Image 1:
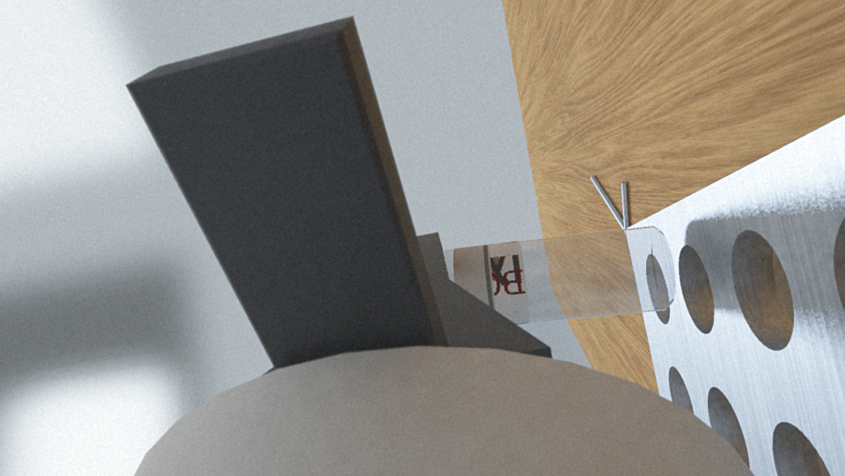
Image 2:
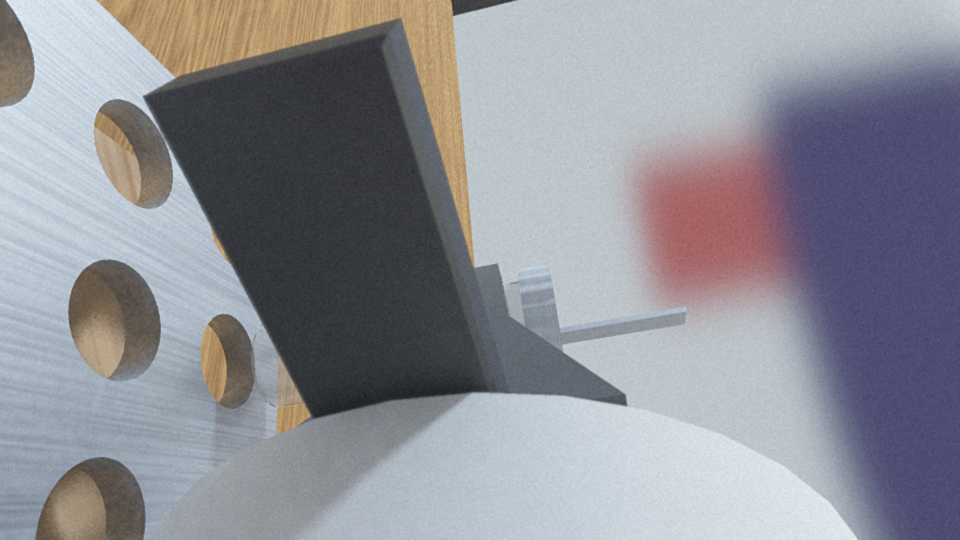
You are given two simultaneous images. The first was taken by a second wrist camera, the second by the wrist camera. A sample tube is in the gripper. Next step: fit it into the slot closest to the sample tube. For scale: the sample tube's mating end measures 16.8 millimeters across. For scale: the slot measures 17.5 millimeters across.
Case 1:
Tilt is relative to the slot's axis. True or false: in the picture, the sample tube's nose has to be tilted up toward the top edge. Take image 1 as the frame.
True
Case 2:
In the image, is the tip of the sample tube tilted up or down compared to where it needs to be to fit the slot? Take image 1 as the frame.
down
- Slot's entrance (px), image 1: x=695, y=289
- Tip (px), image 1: x=662, y=267
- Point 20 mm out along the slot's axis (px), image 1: x=590, y=305
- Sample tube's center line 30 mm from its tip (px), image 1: x=509, y=283
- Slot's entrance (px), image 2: x=230, y=360
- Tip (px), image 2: x=270, y=363
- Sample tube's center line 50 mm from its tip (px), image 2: x=530, y=325
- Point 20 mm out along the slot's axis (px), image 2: x=332, y=342
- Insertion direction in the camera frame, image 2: [-0.97, 0.18, 0.14]
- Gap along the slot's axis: 5 mm
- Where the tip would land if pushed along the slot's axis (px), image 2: x=245, y=368
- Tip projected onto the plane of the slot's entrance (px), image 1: x=689, y=263
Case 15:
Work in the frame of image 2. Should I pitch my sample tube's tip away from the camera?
Yes.
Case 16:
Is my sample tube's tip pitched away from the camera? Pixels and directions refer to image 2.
No.
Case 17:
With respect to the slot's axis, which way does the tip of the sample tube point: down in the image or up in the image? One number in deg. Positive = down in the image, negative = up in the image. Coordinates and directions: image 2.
-1
